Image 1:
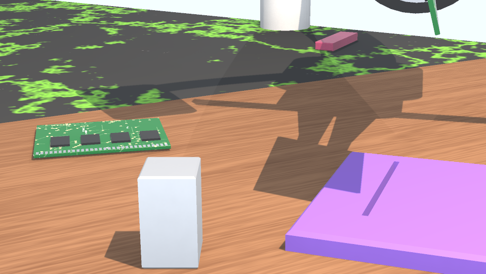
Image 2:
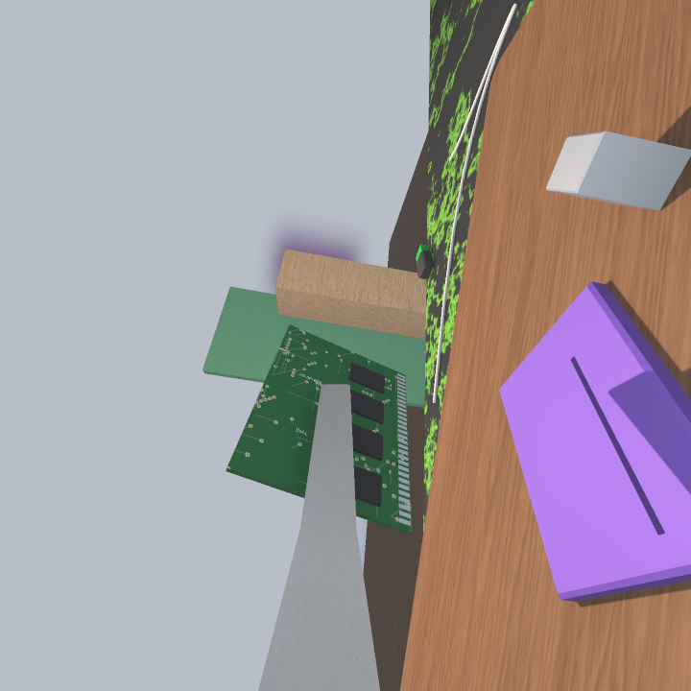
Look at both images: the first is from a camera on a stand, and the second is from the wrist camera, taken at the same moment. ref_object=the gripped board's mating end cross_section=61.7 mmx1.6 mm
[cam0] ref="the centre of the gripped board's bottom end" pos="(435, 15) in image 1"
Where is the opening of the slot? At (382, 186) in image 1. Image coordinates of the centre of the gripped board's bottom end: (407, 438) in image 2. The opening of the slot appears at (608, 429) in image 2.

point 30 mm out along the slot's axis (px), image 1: (385, 108)
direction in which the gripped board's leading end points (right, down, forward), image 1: [0.28, 0.92, 0.28]
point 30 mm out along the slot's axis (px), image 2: (521, 415)
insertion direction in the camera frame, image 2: [0.98, 0.16, 0.06]
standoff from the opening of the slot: 63.6 mm
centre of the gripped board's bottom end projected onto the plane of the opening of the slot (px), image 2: (584, 464)
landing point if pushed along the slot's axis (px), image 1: (425, 185)
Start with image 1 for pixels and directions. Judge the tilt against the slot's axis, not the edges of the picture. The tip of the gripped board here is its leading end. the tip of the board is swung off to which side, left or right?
right
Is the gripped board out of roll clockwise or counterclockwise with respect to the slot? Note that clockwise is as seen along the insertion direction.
counterclockwise
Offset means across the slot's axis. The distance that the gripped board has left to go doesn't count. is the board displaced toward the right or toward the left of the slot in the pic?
toward the right
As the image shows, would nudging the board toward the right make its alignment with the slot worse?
Yes
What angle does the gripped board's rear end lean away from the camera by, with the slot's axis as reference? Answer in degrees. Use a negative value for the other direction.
-4
